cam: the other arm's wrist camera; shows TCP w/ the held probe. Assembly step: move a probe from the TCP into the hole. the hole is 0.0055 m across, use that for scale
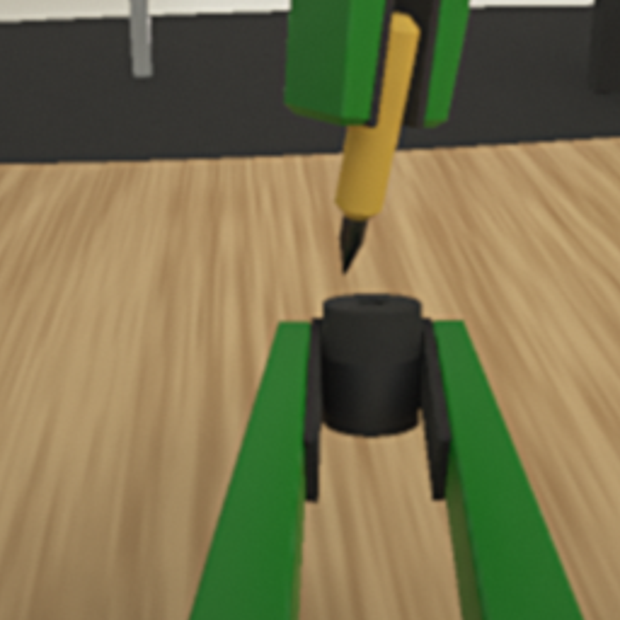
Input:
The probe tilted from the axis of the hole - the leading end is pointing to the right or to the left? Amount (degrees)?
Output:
left, 10.5°

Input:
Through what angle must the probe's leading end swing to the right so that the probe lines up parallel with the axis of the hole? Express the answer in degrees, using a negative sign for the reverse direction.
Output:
10.5

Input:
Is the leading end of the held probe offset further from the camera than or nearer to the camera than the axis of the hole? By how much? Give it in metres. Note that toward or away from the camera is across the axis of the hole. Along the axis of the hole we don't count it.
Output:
Can't tell exactly from this view: probably between 0.002 m nearer and 0.009 m further. I'd look again from closer, or from another side.

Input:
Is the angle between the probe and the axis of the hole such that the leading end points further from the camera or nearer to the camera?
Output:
further

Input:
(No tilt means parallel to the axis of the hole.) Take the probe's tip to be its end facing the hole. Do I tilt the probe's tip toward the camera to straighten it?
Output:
Yes.
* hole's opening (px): [372, 301]
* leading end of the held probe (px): [344, 274]
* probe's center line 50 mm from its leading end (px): [395, 18]
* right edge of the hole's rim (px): [386, 301]
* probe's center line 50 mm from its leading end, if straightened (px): [344, 14]
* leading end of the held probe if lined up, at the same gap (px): [372, 276]
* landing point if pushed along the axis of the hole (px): [344, 298]
